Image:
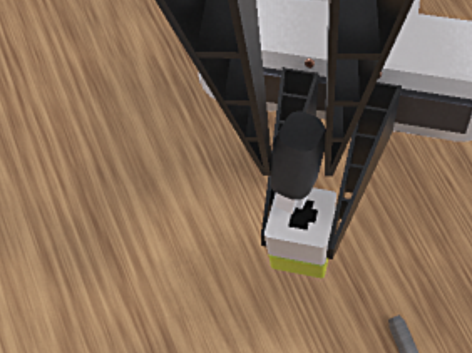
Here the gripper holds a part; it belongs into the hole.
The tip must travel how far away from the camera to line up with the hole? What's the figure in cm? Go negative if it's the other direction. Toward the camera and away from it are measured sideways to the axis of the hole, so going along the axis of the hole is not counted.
-0.48
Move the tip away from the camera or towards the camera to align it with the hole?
towards
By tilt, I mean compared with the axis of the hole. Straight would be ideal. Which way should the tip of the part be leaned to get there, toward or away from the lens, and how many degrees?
Toward the lens, 2°
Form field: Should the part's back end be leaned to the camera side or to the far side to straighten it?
The back end should be leaned 2° to the far side.
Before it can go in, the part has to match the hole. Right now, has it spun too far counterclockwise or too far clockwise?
clockwise
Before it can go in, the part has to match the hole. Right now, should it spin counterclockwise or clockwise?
counterclockwise
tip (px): (290, 197)
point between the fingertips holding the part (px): (298, 167)
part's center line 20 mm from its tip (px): (295, 170)
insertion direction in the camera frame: [-0.01, 0.56, 0.83]
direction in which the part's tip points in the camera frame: [-0.13, 0.53, 0.84]
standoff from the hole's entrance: 0.36 cm
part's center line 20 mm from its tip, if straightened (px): (287, 168)
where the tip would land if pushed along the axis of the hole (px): (290, 202)
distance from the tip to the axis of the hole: 0.60 cm
